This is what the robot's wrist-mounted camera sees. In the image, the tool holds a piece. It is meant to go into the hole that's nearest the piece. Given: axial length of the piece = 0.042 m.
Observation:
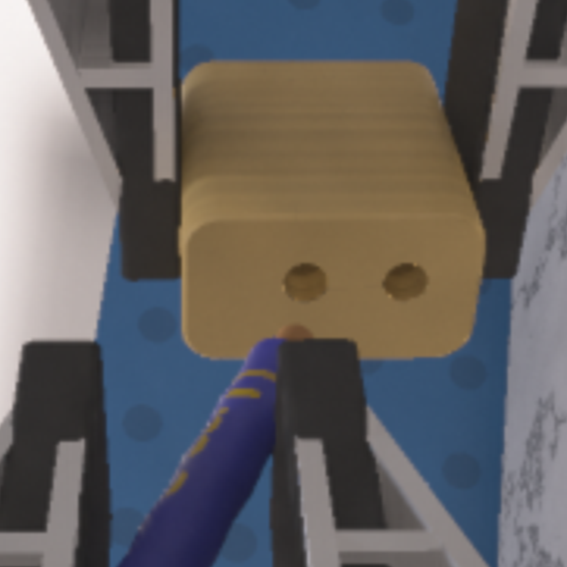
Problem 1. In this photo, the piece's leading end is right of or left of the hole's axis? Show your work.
Tip at [297, 340], hole at [305, 282]
Gap along the axis ≈ 9.1 mm
Pushed straight in, it lands at [291, 286]
Its miss has a component of 15.0 px left
Scale that way ≈ 10.24 px/mm
Offset = 15.0 / 10.24 = 1.5 mm
Answer: left
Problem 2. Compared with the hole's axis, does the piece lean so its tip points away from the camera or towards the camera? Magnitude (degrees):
5 degrees away
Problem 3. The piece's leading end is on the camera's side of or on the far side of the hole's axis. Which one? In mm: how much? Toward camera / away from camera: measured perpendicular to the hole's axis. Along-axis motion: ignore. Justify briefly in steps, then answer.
Tip at [297, 340], hole at [305, 282]
Gap along the axis ≈ 9.1 mm
Pushed straight in, it lands at [291, 286]
Its miss has a component of 2.0 px away from the camera
Scale that way ≈ 8.57 px/mm
Offset = 2.0 / 8.57 = 0.2 mm
Answer: 0.2 mm to the far side
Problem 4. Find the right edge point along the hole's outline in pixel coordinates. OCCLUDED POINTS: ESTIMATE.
[327, 280]
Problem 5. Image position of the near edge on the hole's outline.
[303, 264]
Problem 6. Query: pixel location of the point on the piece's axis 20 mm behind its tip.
[222, 467]
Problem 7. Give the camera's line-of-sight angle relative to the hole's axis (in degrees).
33
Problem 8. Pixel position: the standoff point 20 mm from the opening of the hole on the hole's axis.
[322, 410]
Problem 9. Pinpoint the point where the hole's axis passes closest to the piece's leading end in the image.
[312, 336]
